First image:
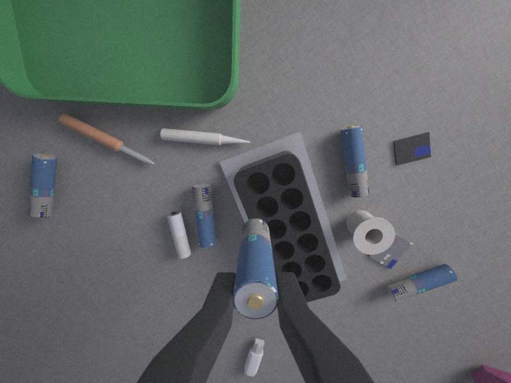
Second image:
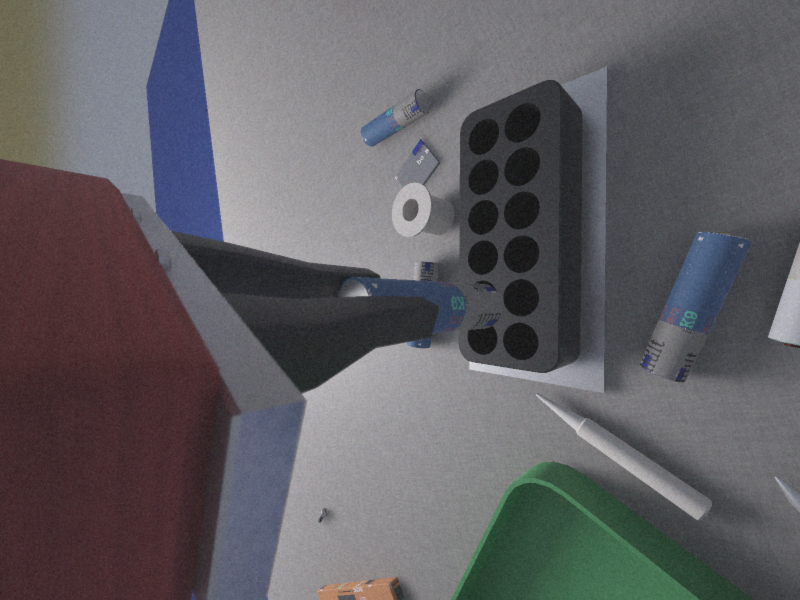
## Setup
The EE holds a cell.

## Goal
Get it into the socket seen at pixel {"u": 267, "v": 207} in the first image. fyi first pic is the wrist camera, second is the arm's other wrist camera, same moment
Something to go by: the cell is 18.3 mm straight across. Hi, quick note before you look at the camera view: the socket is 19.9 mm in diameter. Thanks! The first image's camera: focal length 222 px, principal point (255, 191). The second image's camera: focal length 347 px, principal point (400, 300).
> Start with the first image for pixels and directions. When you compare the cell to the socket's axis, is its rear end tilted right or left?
Right
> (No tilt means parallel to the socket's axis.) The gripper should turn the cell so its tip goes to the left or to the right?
So the tip goes to the right.
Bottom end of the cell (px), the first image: (255, 230)
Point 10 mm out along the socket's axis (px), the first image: (267, 211)
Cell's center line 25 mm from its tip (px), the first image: (255, 249)
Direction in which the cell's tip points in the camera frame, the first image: [0.00, -0.25, 0.97]
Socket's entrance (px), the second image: (520, 297)
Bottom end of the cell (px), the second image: (482, 306)
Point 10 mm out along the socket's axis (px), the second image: (511, 297)
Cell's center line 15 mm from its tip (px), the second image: (460, 306)
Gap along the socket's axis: 50.2 mm
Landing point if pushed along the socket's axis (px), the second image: (534, 304)
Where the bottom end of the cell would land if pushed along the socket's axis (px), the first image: (257, 206)
